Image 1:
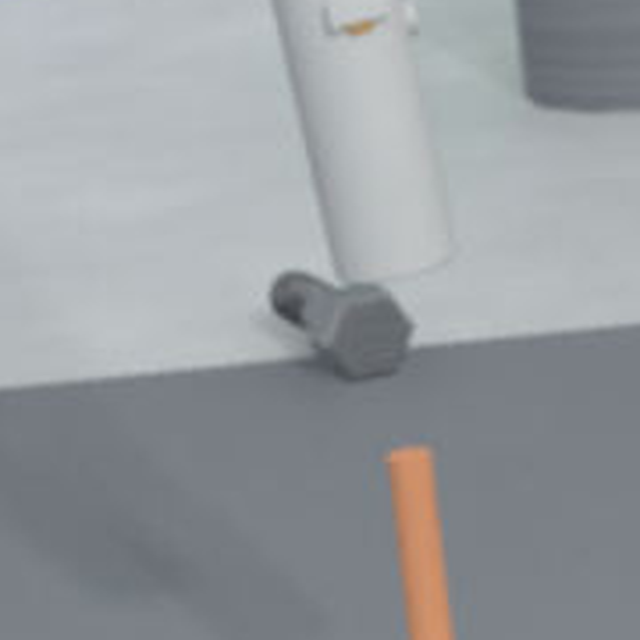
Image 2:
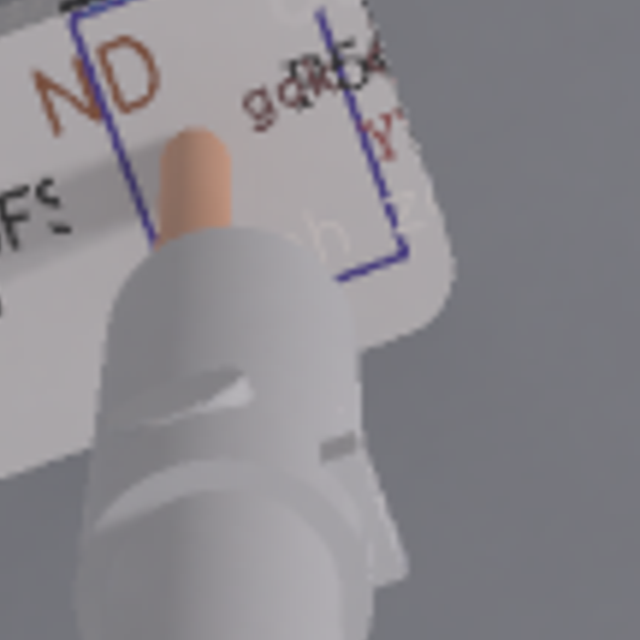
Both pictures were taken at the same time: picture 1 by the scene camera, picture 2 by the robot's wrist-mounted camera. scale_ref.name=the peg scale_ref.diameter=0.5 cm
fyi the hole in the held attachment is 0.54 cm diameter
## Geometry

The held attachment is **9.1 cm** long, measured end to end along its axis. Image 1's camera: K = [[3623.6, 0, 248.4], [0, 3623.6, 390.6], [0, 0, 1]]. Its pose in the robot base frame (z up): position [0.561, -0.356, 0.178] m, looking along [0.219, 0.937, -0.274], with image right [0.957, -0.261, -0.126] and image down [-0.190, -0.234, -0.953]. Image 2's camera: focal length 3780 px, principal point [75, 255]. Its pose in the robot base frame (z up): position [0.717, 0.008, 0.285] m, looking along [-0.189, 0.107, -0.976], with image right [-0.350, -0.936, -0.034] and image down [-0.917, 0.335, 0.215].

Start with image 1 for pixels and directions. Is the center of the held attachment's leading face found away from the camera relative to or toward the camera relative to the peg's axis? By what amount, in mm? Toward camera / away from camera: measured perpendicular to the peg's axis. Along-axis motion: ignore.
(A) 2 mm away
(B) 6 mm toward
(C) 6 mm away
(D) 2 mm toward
D
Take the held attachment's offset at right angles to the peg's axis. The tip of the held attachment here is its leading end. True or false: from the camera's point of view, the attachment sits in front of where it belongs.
True
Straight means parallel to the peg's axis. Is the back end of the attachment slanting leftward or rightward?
It slants leftward.
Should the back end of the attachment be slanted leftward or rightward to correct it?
It should be slanted rightward.
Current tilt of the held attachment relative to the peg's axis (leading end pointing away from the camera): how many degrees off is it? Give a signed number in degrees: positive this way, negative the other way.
-1.4
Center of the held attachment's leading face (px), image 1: [397, 266]
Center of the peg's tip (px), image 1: [408, 454]
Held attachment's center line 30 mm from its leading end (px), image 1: [339, 7]
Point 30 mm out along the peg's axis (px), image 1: [378, 201]
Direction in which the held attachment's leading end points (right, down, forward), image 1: [0.23, 0.94, 0.24]
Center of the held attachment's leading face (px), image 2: [231, 344]
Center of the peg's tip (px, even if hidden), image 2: [193, 279]
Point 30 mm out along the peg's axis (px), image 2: [191, 401]
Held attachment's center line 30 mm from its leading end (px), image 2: [224, 552]
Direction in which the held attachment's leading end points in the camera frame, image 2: [0.05, -0.31, 0.95]
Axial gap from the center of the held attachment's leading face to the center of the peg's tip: 23 mm
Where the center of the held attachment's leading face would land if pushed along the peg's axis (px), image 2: [229, 256]
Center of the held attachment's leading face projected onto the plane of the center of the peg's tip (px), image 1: [420, 459]
